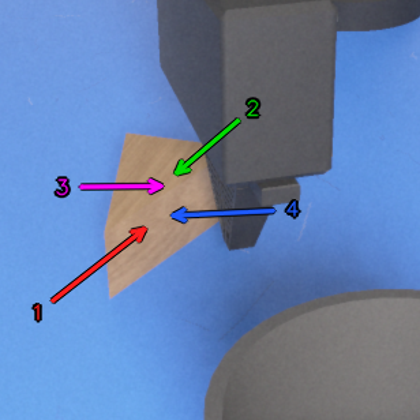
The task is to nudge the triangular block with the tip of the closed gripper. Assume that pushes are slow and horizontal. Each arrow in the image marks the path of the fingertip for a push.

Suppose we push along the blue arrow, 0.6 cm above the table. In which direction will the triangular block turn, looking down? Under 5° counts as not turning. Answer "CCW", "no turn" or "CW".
CCW
